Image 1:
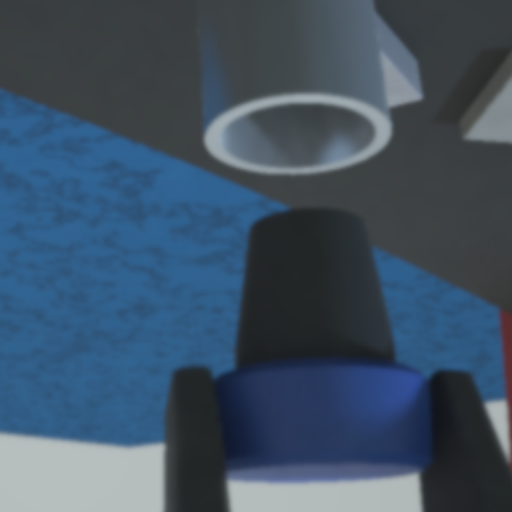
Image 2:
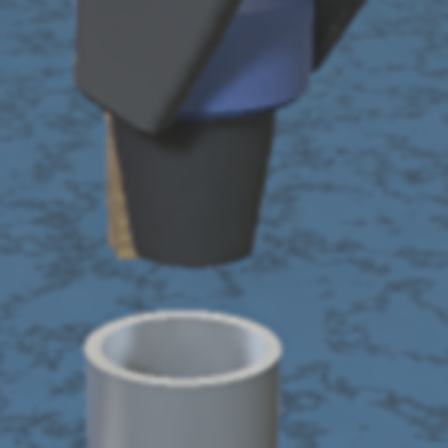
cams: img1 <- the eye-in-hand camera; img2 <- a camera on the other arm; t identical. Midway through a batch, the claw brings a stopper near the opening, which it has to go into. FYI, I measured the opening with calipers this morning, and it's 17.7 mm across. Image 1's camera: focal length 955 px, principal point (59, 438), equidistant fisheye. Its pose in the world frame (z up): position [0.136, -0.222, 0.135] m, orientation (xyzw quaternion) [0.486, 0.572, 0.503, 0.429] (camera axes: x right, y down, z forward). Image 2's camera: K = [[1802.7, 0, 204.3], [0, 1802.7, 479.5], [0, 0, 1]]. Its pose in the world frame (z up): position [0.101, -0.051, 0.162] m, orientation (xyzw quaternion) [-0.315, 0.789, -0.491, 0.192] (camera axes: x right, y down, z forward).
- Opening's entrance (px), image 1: (298, 137)
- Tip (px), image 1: (307, 228)
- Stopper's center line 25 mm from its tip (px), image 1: (319, 461)
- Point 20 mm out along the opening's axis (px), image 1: (310, 308)
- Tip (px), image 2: (193, 247)
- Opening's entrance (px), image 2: (183, 346)
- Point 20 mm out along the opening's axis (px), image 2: (183, 166)
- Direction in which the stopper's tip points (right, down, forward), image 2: [-0.01, 0.90, 0.44]
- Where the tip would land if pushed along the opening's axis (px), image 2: (192, 348)
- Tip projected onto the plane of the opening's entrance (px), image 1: (299, 133)

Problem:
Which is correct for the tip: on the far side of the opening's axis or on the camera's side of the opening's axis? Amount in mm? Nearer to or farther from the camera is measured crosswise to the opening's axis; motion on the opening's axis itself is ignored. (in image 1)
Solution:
Camera's side, 1.2 mm

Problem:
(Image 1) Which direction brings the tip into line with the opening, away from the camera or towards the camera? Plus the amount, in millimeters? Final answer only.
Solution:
Away, 1.2 mm
